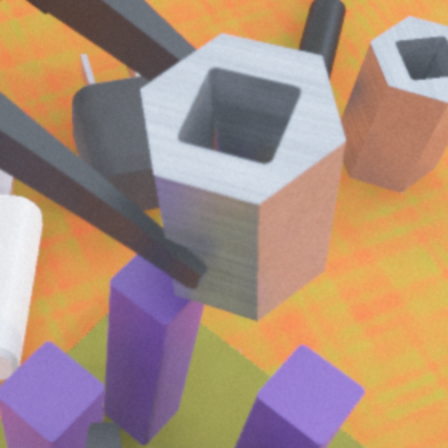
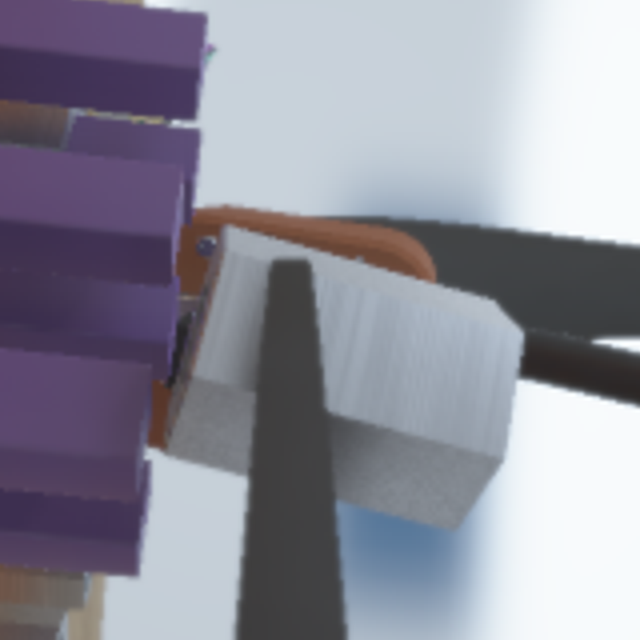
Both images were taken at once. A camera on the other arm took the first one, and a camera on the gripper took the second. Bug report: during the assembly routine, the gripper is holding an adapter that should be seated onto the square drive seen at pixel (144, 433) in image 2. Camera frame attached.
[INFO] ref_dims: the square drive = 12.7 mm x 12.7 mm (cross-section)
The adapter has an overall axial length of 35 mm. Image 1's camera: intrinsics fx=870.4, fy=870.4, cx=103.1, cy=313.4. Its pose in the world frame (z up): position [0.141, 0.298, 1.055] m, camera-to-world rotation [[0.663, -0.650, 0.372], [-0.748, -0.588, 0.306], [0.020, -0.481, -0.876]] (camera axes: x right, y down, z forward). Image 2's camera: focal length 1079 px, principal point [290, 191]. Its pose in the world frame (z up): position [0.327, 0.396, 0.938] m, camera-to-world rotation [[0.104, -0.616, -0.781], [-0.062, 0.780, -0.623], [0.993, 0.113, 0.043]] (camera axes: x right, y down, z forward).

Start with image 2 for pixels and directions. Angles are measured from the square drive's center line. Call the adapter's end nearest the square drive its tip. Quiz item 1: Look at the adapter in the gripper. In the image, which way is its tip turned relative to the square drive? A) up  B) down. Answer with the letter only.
A

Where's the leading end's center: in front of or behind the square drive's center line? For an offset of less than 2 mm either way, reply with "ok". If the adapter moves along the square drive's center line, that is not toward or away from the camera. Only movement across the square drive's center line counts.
in front

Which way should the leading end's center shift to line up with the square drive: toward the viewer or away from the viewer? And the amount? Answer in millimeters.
away, 6.9 mm

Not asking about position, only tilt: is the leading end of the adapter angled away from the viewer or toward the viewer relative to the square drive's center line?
toward

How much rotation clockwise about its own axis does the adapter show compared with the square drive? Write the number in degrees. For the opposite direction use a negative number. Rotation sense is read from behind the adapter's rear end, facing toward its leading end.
-17

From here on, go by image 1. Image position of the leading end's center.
[241, 246]

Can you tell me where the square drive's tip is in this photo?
[160, 279]

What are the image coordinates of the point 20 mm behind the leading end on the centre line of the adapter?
[240, 178]

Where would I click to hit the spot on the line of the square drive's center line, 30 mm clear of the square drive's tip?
[177, 168]

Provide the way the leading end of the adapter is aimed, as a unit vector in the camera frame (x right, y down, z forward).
[0.15, 0.43, 0.89]

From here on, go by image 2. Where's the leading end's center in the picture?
[193, 334]

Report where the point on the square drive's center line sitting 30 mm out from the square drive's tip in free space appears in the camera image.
[390, 459]

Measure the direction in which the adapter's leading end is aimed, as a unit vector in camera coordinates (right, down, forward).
[-0.96, -0.28, -0.11]

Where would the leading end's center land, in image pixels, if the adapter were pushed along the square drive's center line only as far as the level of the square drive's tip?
[153, 330]

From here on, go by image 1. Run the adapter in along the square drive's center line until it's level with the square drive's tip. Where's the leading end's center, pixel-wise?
[237, 261]
